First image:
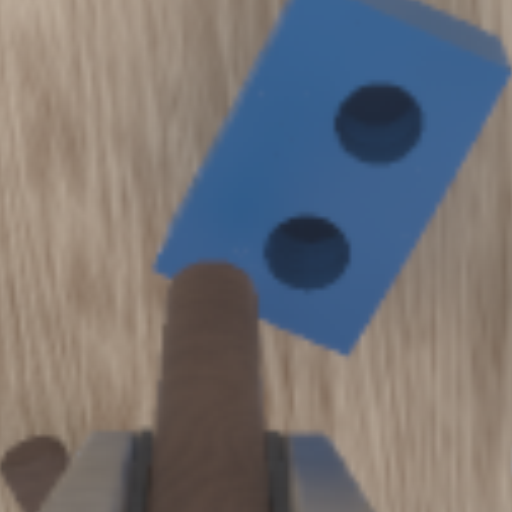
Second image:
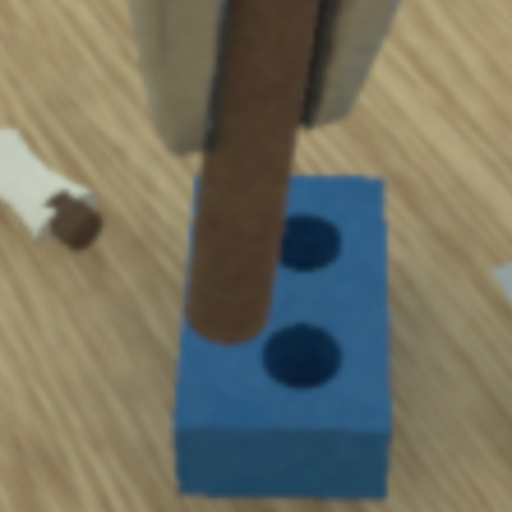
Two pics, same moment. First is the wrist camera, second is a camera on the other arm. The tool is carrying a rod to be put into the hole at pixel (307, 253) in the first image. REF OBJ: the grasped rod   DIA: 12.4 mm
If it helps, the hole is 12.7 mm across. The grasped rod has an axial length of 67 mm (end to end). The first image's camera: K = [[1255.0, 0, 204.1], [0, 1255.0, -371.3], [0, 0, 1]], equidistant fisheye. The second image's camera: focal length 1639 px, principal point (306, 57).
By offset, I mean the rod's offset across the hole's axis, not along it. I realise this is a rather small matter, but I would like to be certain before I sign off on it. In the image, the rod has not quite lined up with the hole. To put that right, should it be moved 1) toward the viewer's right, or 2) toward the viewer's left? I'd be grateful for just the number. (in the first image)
1

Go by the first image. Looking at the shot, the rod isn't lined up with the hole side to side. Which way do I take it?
Right

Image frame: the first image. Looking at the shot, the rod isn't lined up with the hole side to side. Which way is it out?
Left

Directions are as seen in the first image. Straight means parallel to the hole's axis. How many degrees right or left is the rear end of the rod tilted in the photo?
6° right.
